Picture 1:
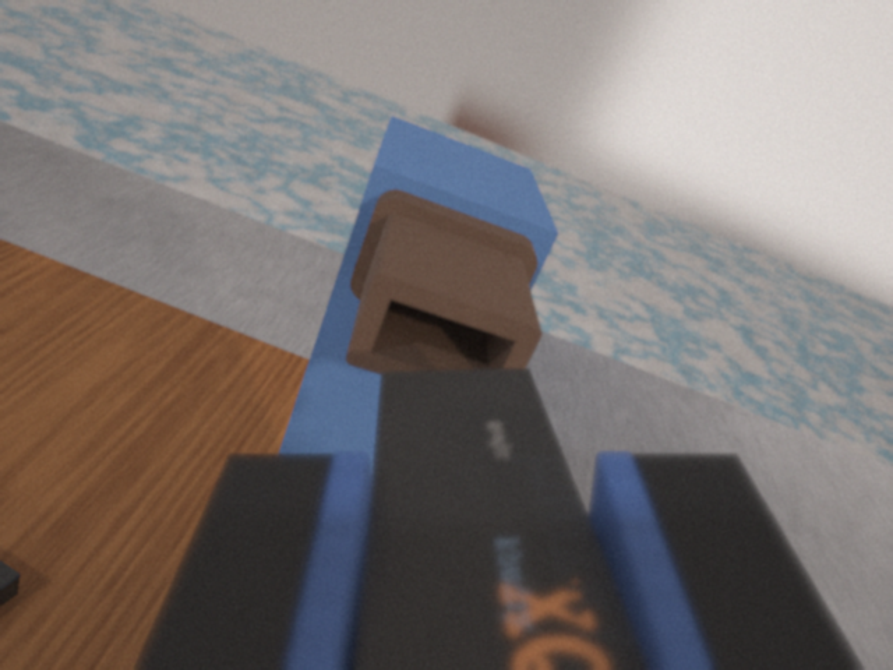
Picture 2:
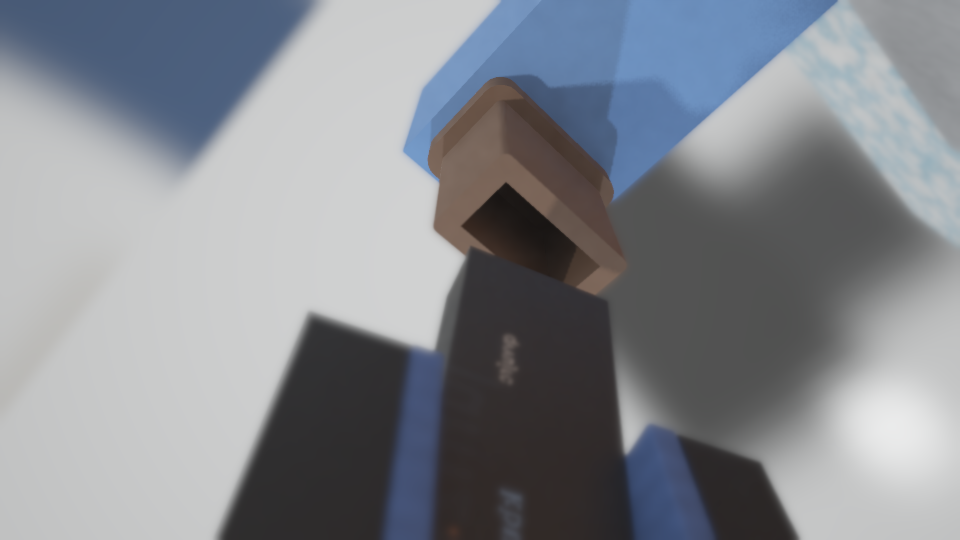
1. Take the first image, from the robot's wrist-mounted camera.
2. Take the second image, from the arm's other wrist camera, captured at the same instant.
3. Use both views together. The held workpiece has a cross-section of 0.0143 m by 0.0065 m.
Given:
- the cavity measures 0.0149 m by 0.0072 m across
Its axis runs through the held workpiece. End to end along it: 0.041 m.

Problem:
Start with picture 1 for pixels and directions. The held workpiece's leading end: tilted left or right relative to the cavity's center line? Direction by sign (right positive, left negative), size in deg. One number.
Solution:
-3

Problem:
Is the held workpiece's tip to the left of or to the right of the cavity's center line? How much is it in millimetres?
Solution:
Right, 1.2 mm

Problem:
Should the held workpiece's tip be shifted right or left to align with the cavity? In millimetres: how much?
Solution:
Left, 1.2 mm

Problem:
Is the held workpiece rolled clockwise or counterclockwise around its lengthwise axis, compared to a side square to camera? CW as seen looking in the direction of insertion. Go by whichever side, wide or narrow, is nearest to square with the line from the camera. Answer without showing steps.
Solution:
Clockwise

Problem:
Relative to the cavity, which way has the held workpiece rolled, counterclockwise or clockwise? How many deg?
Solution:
Counterclockwise, 21°

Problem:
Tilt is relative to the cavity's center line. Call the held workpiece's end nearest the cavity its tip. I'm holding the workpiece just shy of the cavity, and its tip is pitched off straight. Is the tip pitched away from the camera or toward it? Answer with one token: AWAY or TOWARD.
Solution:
AWAY
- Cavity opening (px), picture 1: (443, 346)
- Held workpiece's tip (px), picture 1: (455, 398)
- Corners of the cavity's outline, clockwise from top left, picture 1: (390, 298), (516, 341), (491, 391), (370, 352)
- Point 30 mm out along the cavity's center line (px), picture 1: (442, 542)
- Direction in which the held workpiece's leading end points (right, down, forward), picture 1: [-0.05, -0.37, 0.93]
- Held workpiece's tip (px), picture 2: (526, 296)
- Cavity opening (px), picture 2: (531, 246)
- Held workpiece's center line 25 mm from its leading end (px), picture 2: (513, 518)
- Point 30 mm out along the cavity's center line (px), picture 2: (557, 435)
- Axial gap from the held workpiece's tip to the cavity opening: 11.0 mm
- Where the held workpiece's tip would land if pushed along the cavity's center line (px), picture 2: (520, 244)
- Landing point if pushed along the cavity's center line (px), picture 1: (453, 344)
